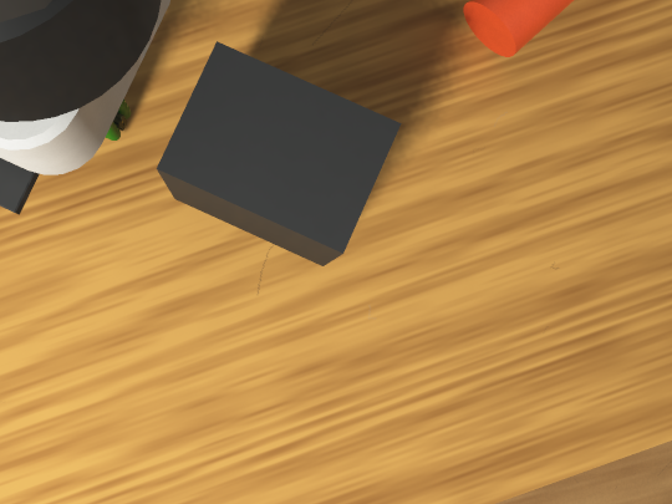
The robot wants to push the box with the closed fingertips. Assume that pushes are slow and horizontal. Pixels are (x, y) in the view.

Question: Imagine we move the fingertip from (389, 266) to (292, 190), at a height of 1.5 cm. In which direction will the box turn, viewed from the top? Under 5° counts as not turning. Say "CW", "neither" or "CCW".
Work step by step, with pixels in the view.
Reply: In the view, it goes mostly left.
The center of mass is at (275, 165). Projected to the push's height, it's at (273, 175).
The push's line passes through the center of mass.
Pushing left, through the center of mass, slides it with almost no turn.
Answer: neither
